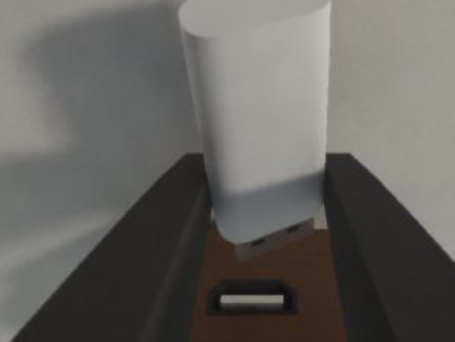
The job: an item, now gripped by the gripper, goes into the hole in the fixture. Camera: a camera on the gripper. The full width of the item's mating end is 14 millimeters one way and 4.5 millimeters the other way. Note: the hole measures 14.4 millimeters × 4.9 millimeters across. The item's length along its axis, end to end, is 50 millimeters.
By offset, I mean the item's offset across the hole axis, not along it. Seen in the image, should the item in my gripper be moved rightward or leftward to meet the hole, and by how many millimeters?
Leftward, 4 mm
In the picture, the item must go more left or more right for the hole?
More left
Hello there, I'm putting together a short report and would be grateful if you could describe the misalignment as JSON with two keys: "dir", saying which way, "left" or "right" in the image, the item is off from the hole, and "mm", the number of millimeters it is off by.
{"dir": "right", "mm": 4}
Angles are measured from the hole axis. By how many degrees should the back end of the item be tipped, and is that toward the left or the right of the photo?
1.9°, toward the right.
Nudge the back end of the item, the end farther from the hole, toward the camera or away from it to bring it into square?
Away from it
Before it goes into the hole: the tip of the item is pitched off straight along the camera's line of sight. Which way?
Away from the lens
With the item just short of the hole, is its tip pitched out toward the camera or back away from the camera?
Back away from the camera
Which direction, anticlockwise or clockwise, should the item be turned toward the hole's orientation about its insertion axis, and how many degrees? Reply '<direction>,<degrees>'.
clockwise,20.8
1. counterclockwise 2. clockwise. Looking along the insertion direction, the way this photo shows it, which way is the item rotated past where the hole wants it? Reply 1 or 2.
1
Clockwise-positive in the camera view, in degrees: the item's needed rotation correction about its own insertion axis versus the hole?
20.8°
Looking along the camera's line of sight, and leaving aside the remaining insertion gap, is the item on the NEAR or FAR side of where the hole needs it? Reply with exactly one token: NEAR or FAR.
FAR
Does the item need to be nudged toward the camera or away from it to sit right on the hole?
Toward it
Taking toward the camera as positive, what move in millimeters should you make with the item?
4 mm
